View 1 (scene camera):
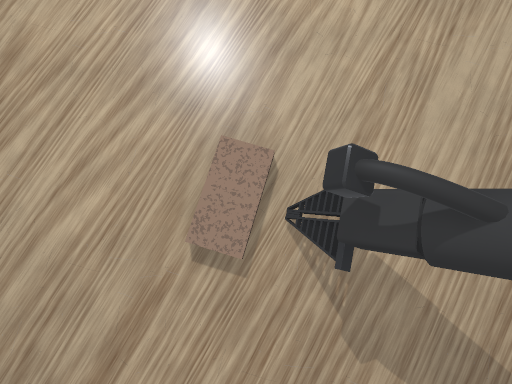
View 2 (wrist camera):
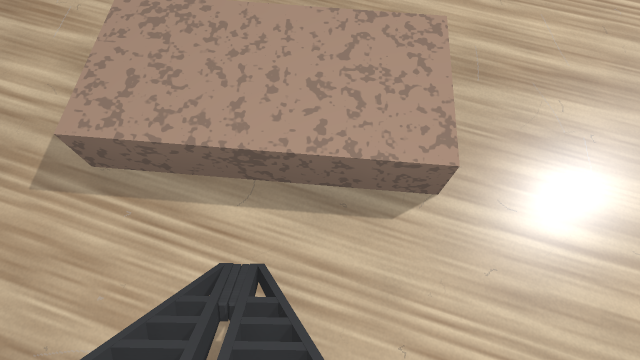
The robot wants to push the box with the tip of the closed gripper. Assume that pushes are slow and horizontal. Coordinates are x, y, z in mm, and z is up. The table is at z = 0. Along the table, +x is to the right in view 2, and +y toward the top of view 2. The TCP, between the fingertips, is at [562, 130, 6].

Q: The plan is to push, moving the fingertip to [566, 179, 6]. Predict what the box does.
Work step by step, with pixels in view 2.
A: The push goes from [242, 271] to [265, 123].
In view 2, it goes mostly up.
The center of mass is at [272, 90]. Projected to the push's height, it's at [273, 96].
The push's line passes through the center of mass.
Pushing up, through the center of mass, slides it with almost no turn.
Answer: It slides along with almost no turn.
